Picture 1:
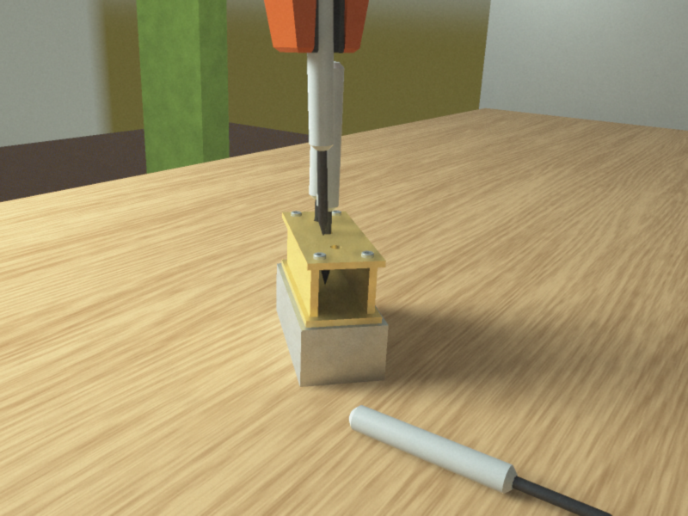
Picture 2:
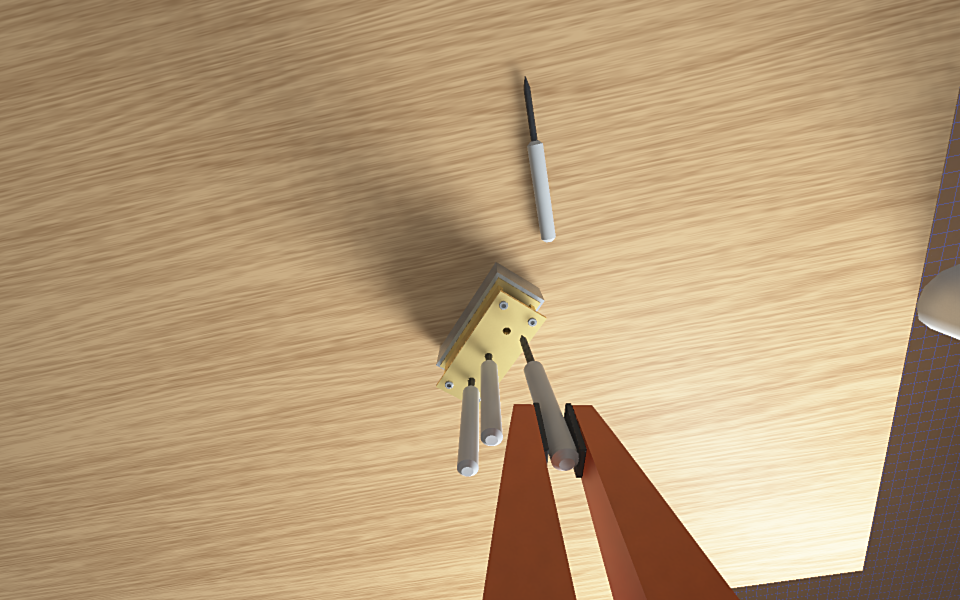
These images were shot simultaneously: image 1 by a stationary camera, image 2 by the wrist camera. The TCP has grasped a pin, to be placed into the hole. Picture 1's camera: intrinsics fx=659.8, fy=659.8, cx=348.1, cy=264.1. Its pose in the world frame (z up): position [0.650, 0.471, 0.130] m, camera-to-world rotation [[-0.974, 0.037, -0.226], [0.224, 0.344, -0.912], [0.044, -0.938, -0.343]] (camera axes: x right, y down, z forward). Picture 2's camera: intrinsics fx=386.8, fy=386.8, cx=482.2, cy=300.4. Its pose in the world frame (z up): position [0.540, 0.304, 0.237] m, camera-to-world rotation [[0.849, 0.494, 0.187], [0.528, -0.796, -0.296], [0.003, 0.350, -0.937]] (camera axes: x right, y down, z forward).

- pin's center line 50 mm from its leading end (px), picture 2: (540, 390)
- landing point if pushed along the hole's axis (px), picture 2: (520, 330)
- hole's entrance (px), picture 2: (506, 331)
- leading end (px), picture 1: (323, 235)
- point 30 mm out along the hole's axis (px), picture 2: (510, 358)
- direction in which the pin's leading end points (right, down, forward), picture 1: [0.00, 0.93, 0.38]
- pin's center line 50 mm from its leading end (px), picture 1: (321, 98)
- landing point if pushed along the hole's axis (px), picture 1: (322, 251)
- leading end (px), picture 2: (521, 335)

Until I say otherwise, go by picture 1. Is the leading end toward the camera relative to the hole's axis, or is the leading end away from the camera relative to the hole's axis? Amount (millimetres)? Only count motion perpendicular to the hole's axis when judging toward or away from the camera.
toward, 5.4 mm

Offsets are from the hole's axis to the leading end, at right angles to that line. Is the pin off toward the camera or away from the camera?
toward the camera
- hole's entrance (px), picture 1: (336, 247)

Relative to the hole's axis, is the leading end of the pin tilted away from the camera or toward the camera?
away

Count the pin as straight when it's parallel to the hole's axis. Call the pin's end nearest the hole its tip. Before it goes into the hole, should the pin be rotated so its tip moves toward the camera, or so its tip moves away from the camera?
It should be rotated so its tip moves toward the camera.

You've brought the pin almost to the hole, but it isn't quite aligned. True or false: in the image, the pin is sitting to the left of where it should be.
True

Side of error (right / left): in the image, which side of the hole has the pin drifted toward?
Left
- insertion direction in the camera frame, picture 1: [-0.04, 0.94, 0.34]

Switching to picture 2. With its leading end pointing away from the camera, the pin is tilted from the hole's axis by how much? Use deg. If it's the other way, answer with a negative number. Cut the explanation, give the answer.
-1

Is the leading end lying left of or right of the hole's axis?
right

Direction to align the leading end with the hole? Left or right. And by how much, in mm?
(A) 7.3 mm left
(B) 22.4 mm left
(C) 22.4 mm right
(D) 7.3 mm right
A
